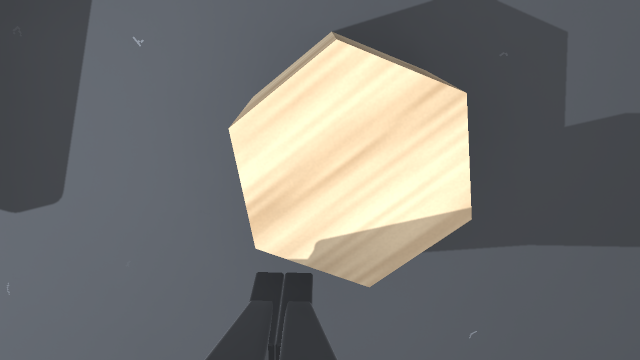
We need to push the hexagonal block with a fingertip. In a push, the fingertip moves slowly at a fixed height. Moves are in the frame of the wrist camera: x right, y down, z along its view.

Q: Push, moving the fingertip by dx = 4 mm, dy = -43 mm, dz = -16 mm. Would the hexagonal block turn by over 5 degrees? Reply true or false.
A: true

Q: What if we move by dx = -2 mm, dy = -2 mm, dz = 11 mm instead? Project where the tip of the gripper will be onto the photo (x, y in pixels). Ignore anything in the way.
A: (280, 270)
